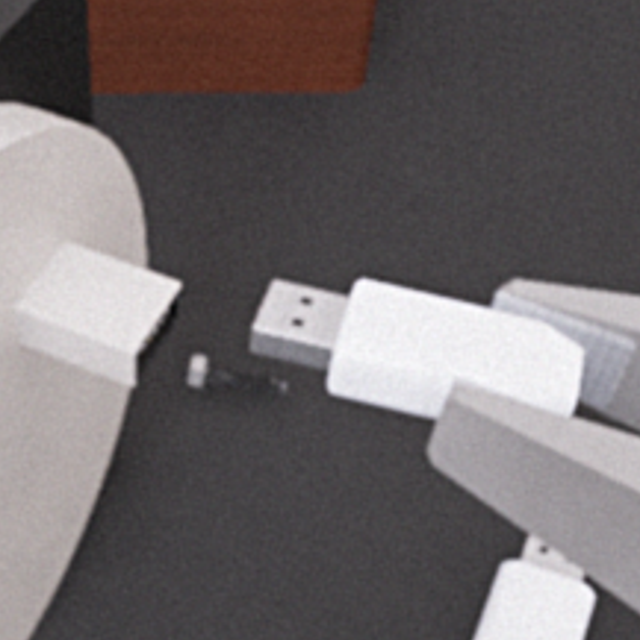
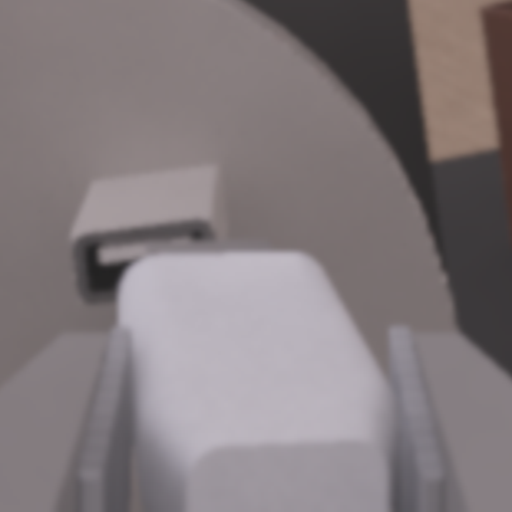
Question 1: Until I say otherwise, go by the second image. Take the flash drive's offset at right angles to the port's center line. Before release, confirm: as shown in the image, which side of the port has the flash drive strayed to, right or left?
Right
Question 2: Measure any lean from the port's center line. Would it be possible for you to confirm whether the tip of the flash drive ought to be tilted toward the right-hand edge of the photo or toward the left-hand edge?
It ought to be tilted toward the right-hand edge.
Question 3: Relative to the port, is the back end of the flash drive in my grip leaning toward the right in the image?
Yes
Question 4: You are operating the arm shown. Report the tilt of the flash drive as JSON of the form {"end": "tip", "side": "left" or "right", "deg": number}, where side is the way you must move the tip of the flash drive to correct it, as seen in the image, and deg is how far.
{"end": "tip", "side": "right", "deg": 9}
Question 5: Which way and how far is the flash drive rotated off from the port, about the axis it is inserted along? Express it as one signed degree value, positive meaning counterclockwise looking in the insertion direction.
-9°
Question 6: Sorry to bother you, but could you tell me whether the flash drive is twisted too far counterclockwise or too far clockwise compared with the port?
Clockwise
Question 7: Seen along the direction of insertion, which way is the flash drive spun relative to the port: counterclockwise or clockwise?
It's spun clockwise.
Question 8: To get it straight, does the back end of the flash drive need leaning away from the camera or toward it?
Away from the camera
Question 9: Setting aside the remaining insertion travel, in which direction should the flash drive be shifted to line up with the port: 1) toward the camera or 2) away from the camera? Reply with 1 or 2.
2
